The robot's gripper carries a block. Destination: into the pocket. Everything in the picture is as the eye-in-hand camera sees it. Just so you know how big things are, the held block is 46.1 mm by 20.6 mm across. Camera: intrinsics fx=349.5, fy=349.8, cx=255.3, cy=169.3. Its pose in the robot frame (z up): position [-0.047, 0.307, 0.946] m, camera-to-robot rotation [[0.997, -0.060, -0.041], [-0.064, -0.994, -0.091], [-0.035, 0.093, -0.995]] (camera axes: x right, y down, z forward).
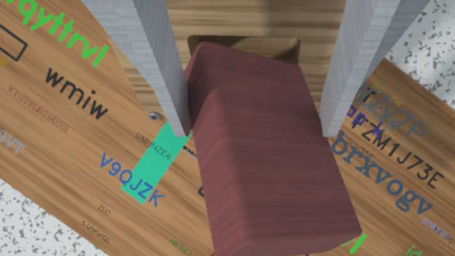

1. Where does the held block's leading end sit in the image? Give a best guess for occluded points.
(243, 71)

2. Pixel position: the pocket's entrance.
(244, 55)

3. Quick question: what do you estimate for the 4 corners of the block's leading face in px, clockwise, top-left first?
(201, 40), (300, 66), (276, 95), (182, 77)

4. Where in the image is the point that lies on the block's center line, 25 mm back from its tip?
(258, 123)

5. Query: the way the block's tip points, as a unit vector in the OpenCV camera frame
[-0.23, -0.88, 0.43]

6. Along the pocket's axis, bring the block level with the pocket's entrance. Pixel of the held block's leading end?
(245, 45)

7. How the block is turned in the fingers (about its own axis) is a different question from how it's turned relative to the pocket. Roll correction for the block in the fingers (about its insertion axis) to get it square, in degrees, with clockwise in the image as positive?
-30°

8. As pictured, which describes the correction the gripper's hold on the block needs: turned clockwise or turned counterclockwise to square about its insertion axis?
It needs to be turned counterclockwise.

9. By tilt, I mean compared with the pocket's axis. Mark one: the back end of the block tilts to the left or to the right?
right

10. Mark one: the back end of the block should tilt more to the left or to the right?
left

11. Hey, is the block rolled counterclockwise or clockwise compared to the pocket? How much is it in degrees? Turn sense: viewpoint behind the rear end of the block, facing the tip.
clockwise, 31 degrees

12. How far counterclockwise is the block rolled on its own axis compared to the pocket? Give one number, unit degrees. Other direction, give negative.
-31

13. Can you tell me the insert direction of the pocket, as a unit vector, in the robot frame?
[0.08, 0.84, -0.54]

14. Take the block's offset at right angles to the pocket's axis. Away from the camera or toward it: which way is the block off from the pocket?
toward

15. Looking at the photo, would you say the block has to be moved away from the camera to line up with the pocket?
Yes

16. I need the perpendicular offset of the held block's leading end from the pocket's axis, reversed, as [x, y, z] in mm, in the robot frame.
[-1.0, -2.9, -4.6]

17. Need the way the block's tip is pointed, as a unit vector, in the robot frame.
[-0.19, 0.85, -0.50]

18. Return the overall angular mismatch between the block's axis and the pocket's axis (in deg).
16 degrees
